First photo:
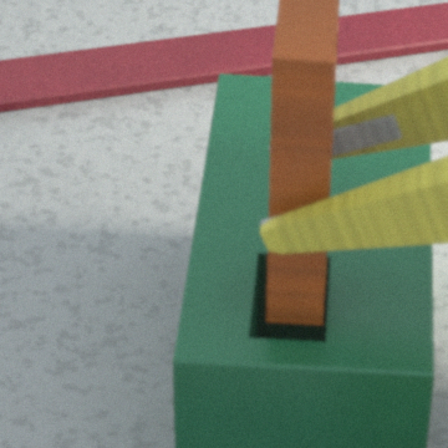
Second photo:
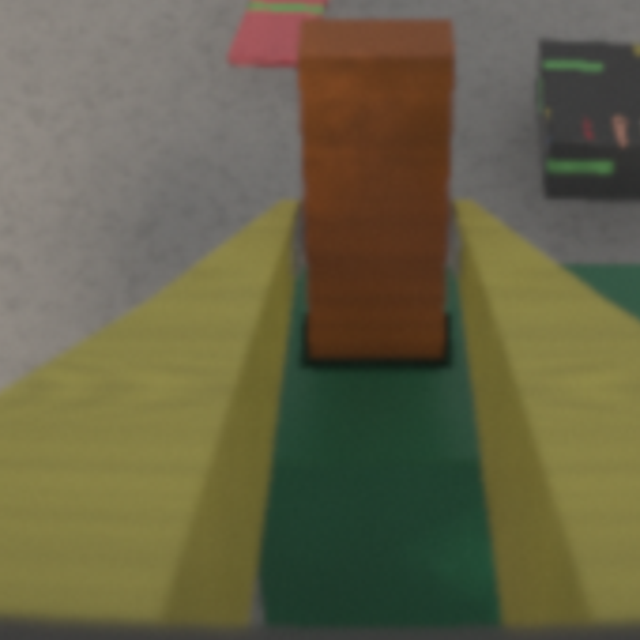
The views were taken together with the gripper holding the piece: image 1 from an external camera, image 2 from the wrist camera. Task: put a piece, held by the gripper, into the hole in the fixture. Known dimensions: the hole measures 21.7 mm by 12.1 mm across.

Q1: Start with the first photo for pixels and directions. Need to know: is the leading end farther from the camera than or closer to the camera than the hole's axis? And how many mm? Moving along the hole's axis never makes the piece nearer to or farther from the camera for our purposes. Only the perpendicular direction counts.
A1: 0 mm
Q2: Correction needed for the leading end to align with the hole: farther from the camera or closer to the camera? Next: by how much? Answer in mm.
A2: 0 mm
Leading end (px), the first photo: [297, 286]
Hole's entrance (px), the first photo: [290, 296]
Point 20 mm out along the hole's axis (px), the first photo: [294, 196]
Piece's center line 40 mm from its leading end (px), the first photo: [305, 75]
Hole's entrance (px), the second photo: [376, 340]
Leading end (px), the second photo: [376, 334]
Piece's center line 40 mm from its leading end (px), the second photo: [376, 95]
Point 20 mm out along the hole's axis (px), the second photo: [376, 231]
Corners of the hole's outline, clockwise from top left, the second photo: [302, 311], [450, 311], [454, 369], [299, 369]
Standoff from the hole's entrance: 2 mm
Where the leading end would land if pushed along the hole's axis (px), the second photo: [376, 345]
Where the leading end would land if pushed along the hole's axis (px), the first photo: [297, 296]
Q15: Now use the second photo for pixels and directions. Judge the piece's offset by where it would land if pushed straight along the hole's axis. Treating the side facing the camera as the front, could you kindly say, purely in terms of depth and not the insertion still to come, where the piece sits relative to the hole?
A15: In front of it
